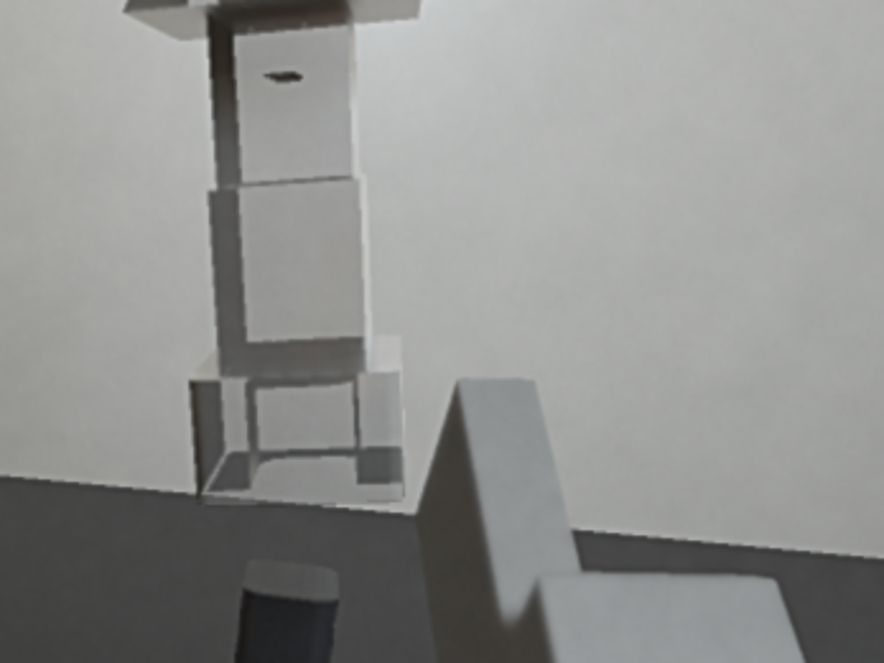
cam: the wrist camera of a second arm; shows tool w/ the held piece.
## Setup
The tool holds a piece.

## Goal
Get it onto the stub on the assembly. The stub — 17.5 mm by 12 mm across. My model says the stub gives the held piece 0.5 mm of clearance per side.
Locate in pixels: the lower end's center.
(307, 474)
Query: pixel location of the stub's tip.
(291, 579)
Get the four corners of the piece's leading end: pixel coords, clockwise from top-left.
(227, 450), (404, 445), (405, 503), (194, 508)
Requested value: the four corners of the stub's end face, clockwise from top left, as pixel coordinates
(248, 557), (337, 568), (340, 603), (241, 591)
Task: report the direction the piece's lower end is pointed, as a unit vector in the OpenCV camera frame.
[0.07, 0.97, 0.23]
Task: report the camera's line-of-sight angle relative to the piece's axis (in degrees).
76°
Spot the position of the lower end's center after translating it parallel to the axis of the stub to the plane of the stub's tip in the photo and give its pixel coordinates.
(293, 584)
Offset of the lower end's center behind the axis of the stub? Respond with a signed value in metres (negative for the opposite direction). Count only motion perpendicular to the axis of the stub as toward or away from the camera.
-0.0027
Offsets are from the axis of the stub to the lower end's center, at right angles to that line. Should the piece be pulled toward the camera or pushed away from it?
pushed
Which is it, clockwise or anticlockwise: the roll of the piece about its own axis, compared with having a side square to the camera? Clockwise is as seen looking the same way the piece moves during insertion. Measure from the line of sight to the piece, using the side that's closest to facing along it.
Clockwise
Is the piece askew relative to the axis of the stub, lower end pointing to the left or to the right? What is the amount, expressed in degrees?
Right, 9°
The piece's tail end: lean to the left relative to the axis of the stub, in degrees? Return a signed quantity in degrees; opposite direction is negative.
9
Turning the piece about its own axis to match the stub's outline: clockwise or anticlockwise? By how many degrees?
Anticlockwise, 4°
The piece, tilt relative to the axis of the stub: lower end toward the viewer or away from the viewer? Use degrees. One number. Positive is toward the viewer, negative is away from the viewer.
-4
